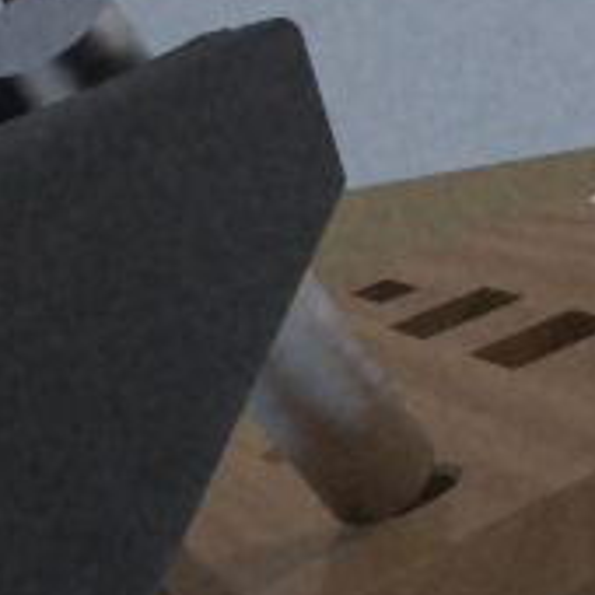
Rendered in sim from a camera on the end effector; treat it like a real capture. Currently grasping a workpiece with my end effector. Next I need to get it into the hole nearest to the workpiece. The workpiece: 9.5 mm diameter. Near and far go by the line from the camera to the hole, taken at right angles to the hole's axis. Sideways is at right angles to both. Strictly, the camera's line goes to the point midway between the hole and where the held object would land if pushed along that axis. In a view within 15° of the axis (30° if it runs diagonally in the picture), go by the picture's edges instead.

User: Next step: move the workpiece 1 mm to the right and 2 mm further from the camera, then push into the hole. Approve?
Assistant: No. Swing the workpiece's top 14° to the right and 31° further from the camera, pivoting on its bottom. Then make that move, and guide it straight in.
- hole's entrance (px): (396, 494)
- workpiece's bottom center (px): (380, 473)
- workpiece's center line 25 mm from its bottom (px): (238, 288)
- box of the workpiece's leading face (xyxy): [326, 424, 433, 526]
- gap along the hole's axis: 3 mm
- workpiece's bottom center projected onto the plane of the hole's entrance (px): (388, 504)
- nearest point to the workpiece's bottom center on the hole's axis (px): (388, 463)
